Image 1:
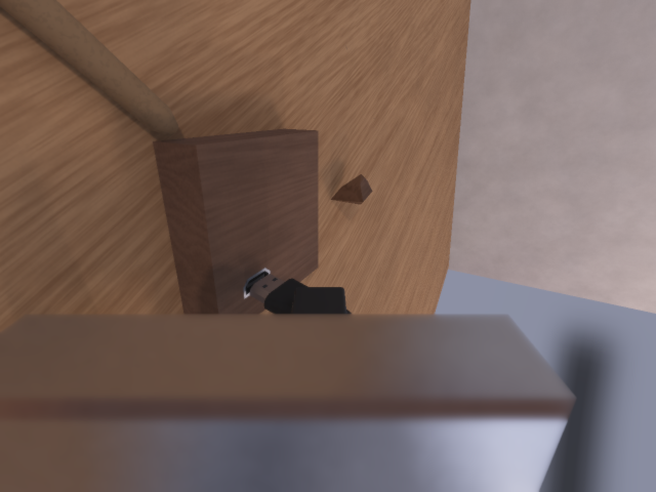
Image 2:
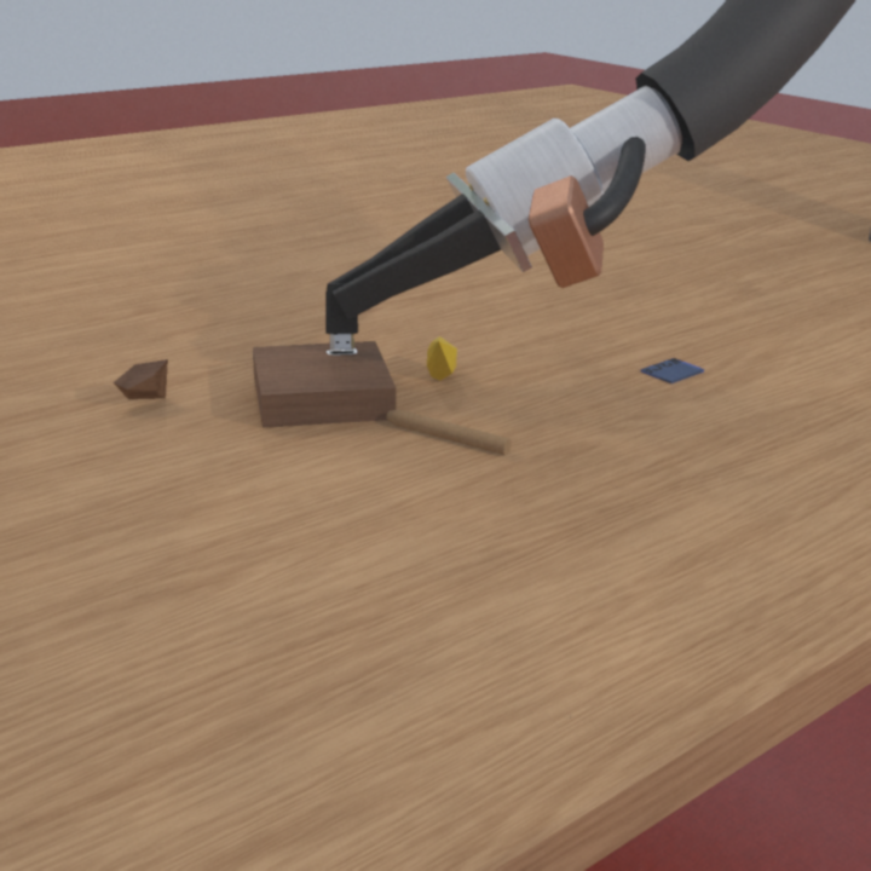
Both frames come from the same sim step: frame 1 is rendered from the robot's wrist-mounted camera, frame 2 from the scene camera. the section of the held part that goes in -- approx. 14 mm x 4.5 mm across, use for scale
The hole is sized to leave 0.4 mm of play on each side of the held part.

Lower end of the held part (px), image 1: (261, 282)
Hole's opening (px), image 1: (257, 281)
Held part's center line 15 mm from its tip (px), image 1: (290, 299)
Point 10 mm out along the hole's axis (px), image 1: (277, 287)
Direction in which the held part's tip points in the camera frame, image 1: [-0.84, -0.40, 0.36]
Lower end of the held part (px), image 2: (342, 349)
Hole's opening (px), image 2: (342, 352)
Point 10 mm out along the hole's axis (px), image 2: (341, 336)
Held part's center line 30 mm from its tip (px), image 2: (341, 297)
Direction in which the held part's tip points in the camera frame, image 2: [-0.01, 0.98, 0.22]
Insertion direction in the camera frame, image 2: [-0.02, 0.90, 0.43]
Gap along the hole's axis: 2.0 mm
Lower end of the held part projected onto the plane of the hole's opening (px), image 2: (342, 352)
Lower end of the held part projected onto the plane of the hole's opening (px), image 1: (257, 281)

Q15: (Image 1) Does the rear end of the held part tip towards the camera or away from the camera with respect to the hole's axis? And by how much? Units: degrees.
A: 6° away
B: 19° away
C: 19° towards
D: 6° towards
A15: A

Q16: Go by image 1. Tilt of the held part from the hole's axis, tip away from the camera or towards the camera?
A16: Towards

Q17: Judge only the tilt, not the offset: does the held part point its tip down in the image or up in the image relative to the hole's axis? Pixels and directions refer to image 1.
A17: Up

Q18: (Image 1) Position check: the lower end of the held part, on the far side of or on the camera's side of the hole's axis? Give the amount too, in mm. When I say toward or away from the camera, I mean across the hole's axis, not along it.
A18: 0.0 mm
